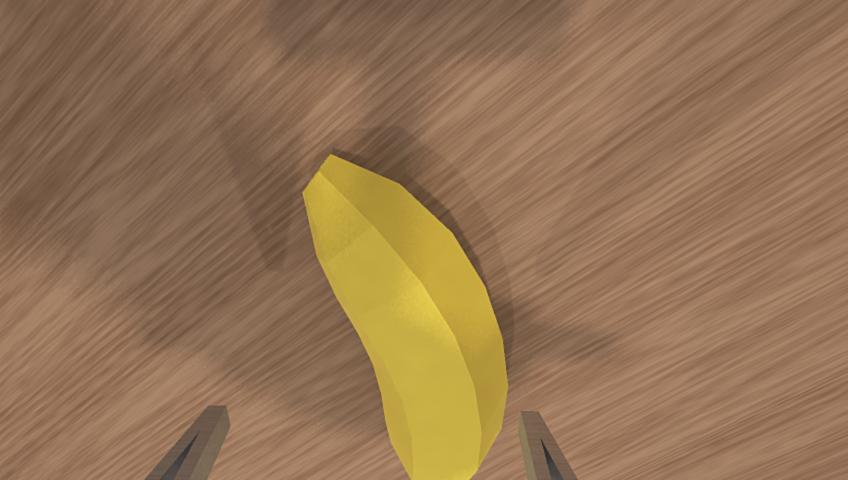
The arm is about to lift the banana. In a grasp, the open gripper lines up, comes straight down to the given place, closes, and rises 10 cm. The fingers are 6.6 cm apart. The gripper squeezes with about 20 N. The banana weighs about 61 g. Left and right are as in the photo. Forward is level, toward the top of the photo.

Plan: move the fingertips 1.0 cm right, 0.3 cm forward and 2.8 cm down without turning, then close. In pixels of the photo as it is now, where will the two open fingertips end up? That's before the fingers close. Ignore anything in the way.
[300, 331] and [539, 335]

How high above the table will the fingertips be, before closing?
0.8 cm

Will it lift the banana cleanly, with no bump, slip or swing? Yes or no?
Yes

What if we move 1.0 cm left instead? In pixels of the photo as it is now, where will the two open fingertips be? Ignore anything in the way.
[183, 415] and [473, 421]

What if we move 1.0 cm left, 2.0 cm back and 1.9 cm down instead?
[232, 417] and [467, 421]

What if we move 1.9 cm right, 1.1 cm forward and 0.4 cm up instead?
[305, 390] and [618, 396]
